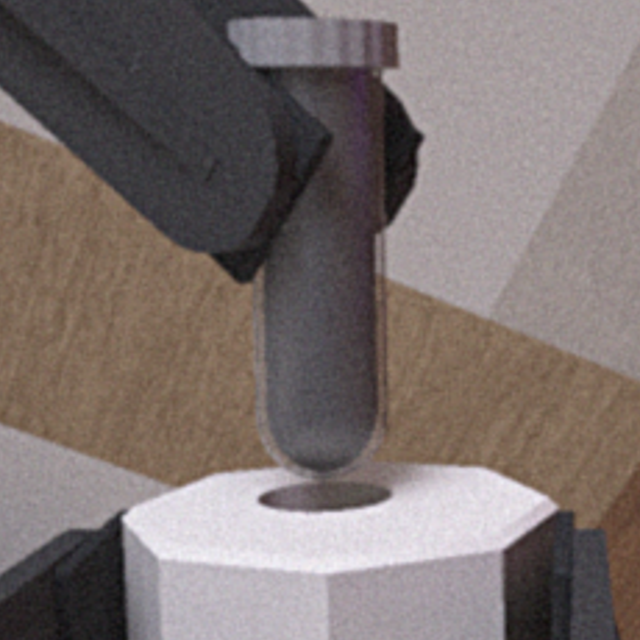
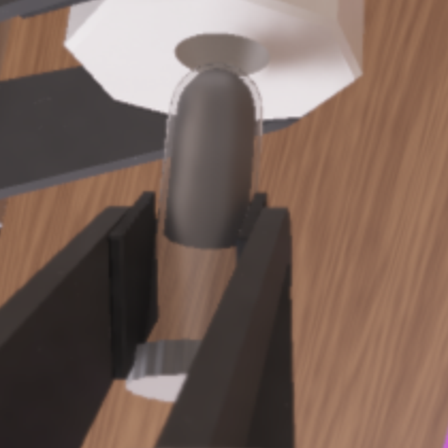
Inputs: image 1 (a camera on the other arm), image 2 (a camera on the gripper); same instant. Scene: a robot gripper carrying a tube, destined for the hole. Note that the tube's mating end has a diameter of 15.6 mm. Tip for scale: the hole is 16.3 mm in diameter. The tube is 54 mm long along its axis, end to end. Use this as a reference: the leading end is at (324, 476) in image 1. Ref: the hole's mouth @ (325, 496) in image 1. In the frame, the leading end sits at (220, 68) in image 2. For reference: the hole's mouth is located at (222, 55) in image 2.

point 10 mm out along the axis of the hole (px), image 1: (323, 415)
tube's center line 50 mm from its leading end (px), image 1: (314, 55)
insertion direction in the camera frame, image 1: [0.00, 0.99, 0.13]
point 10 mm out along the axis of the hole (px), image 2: (217, 108)
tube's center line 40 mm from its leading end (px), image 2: (200, 299)
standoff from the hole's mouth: 2.5 mm
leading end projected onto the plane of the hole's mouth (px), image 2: (221, 55)
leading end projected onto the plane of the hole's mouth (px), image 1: (324, 496)
